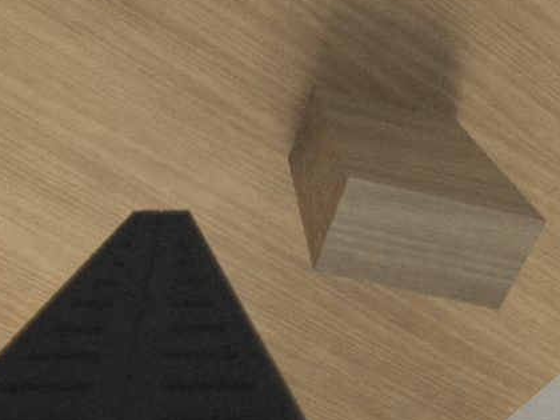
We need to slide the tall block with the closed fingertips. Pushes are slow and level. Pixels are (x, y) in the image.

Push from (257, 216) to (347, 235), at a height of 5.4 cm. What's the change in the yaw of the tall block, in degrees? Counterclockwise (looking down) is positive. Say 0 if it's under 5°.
20

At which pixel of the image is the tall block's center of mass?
(395, 185)

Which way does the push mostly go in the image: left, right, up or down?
right
